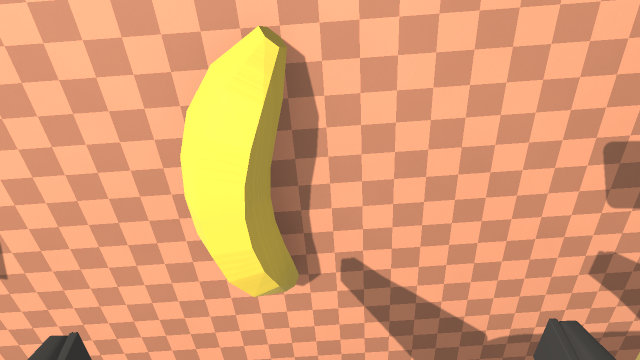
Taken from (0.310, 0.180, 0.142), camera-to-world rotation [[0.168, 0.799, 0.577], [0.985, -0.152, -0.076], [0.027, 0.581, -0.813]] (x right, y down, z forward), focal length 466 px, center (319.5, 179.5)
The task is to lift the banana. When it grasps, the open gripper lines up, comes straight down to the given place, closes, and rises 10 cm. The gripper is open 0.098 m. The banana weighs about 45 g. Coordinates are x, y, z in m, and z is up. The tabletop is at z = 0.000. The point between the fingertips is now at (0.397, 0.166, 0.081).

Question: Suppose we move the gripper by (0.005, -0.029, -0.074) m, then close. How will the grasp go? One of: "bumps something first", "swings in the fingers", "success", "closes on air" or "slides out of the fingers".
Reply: success
